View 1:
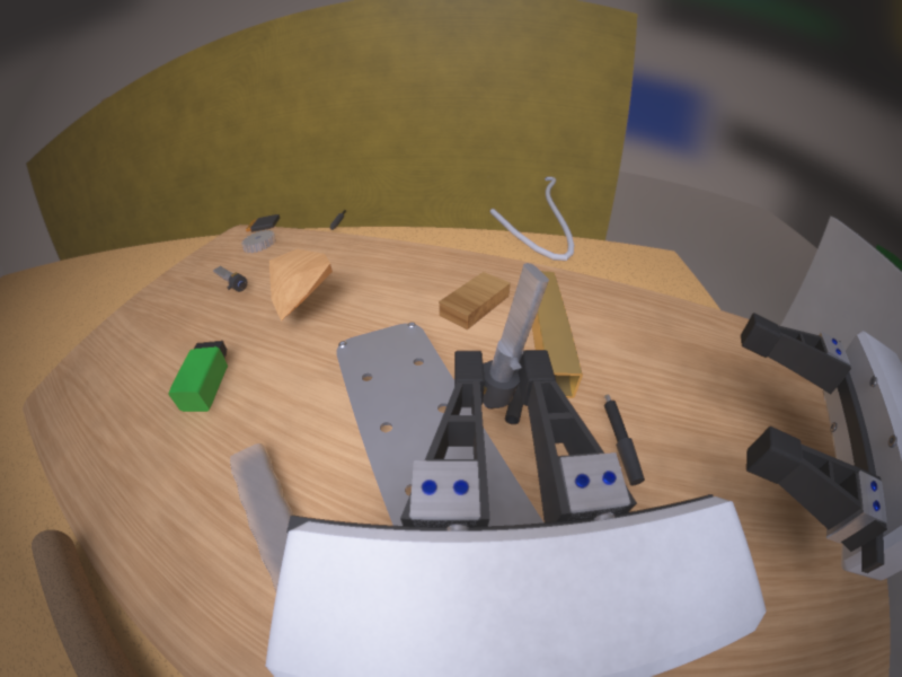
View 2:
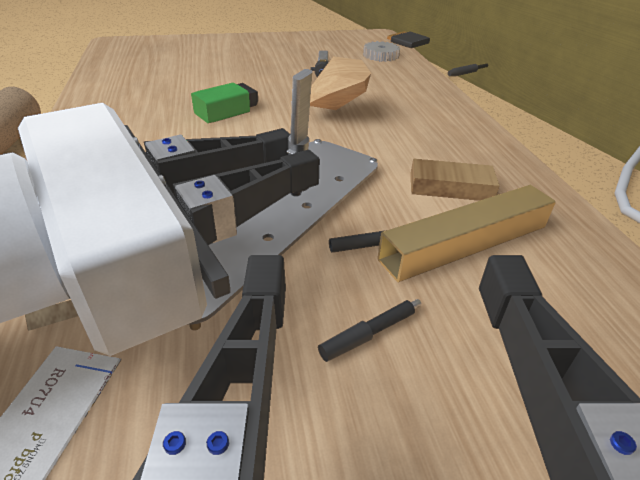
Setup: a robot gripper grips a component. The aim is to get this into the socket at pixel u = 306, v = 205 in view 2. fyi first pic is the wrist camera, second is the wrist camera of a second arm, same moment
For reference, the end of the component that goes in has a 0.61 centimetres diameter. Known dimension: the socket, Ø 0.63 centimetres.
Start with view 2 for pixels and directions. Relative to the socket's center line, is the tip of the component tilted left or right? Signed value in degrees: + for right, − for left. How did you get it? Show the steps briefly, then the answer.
Tip at (295, 192)
50 mm back along its center line: (300, 105)
If it were straight, that would be at (295, 97)
The difference has a component of 5.5 px right
At about 2.31 px/mm, that's 5.5 / 2.31 = 2.4 mm
Its upper end leans asin(2.4 / 50) = 3° that way, so its tip points left
=> -3

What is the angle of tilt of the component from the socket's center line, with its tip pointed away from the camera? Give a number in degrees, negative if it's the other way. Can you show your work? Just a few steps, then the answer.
Tip at (295, 192)
50 mm back along its center line: (300, 105)
If it were straight, that would be at (295, 97)
The difference has a component of 6.4 px towards the camera
At about 0.94 px/mm, that's 6.4 / 0.94 = 6.8 mm
Its upper end leans asin(6.8 / 50) = 8° that way, so its tip points away from the camera
=> 8

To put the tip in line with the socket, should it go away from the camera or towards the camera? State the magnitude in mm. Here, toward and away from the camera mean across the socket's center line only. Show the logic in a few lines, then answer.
View 2: tip at (295, 192), socket at (306, 205)
View 1: tip at (490, 403), socket at (443, 407)
Let g be the gap along the axis, d the offset away from view 2's camera, and s the offset to the right in view 2
s ≈ -6.1 mm
In view 2 it looks 6.3 mm out along the axis: 0.81 g + 0.58 d + 0.01 s = 6.3
In view 1 it looks 19.4 mm across the axis (right is positive): -0.84 d + 0.54 s = 19.4
Solving: g = 27.2 mm, d = -27.0 mm
=> away, 27.0 mm

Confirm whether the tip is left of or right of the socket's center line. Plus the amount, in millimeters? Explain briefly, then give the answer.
Tip at (295, 192), socket at (306, 205)
Gap along the axis ≈ 27.0 mm
Pushed straight in, it lands at (295, 234)
Its miss has a component of 10.8 px left
Scale that way ≈ 1.76 px/mm
Offset = 10.8 / 1.76 = 6.1 mm
=> left, 6.1 mm
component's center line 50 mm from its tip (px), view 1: (523, 309)
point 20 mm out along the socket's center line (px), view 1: (443, 381)
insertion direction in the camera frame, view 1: [0.00, 0.76, 0.65]
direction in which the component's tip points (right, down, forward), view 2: [-0.08, 0.67, 0.74]
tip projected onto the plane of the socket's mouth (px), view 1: (485, 439)
